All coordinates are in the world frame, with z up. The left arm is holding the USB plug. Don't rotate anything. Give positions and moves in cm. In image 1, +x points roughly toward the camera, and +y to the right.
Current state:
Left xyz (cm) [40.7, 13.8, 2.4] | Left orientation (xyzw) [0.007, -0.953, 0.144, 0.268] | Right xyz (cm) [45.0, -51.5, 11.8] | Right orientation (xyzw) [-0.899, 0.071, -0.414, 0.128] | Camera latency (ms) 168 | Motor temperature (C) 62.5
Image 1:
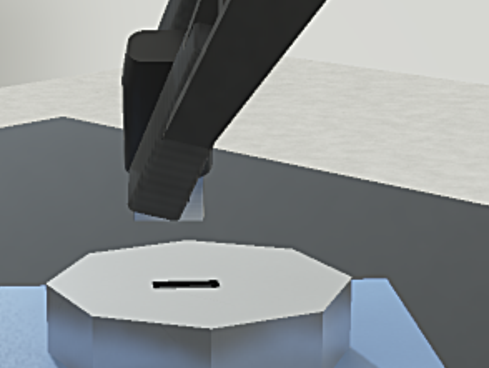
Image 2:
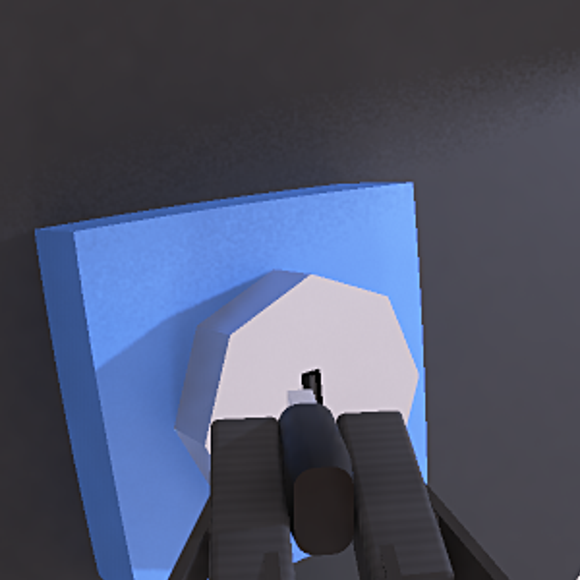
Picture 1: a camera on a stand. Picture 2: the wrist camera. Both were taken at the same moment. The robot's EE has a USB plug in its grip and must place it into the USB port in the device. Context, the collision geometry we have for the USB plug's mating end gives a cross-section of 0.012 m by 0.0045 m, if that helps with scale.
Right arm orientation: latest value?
[-0.899, 0.071, -0.414, 0.128]
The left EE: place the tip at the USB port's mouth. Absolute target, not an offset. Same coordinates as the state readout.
[39.1, 14.2, 0.6]
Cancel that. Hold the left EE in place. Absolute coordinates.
[40.7, 13.8, 2.4]
